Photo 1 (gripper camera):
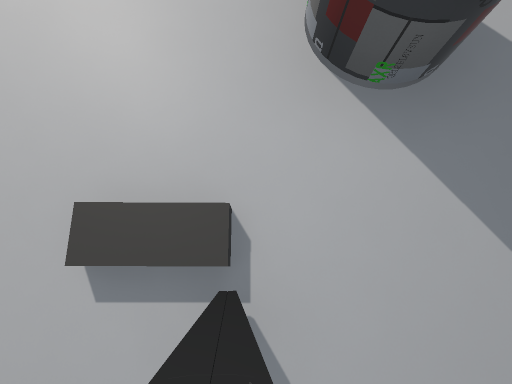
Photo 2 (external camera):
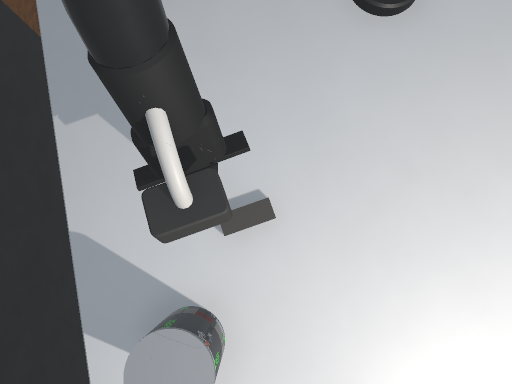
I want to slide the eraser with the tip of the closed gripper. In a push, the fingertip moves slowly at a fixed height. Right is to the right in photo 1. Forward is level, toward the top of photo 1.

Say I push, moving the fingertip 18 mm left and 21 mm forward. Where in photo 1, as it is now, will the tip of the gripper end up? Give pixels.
[184, 252]

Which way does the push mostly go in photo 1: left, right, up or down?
up

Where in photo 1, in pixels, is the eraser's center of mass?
[154, 235]

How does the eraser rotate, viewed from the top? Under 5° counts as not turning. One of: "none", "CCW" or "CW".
CCW

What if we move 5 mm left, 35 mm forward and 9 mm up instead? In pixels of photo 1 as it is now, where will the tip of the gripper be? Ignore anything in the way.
[215, 211]

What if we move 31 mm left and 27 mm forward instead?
[153, 236]
